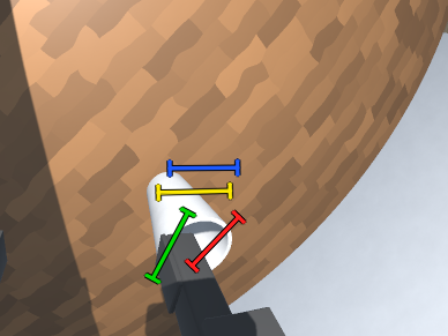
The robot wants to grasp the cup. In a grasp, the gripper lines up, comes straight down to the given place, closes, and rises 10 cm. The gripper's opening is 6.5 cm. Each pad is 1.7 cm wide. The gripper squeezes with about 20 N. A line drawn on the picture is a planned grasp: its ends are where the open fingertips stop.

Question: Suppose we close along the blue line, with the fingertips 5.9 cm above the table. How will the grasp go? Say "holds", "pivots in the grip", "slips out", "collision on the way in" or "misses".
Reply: misses
